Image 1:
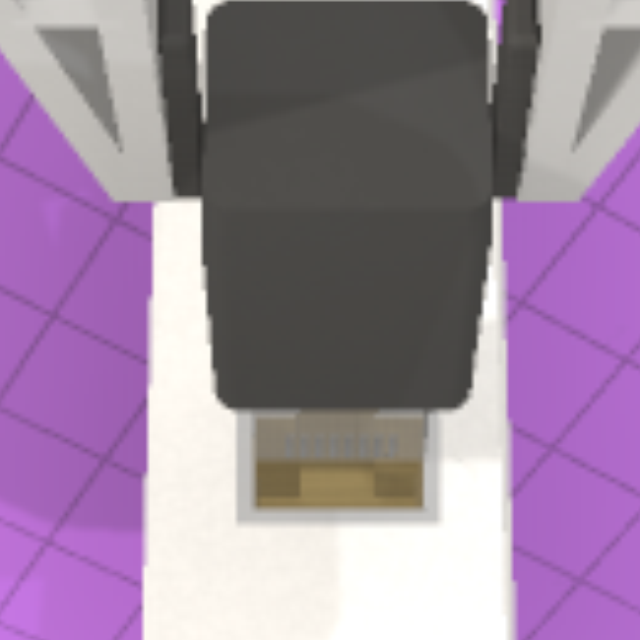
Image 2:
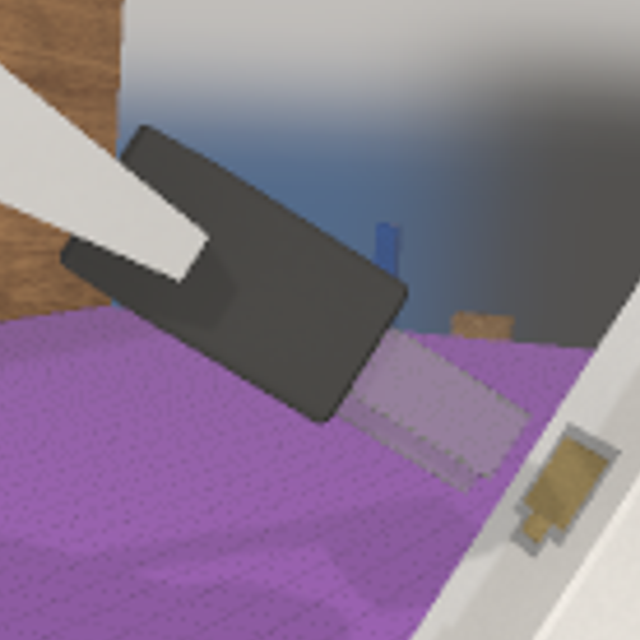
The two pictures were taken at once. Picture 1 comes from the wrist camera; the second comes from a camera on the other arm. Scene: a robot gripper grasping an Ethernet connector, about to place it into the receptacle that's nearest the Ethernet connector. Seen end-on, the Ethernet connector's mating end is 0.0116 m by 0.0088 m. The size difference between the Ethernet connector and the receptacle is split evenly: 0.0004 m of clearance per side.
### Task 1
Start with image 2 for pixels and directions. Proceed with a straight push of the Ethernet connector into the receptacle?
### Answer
Yes. It's lined up and straight, so push it straight in.
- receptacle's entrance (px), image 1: [338, 462]
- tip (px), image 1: [340, 417]
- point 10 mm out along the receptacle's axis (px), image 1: [339, 404]
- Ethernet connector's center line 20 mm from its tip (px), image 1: [343, 280]
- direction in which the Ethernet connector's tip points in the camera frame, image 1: [0.00, 0.35, 0.94]
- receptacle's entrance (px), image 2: [564, 482]
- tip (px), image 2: [494, 437]
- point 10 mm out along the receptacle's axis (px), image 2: [474, 424]
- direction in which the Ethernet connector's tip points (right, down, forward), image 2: [0.81, 0.48, 0.33]
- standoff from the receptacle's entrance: 8 mm
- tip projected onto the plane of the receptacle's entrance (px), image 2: [564, 482]
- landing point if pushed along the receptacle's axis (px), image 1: [339, 462]

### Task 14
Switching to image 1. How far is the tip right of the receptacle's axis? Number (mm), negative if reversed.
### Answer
0
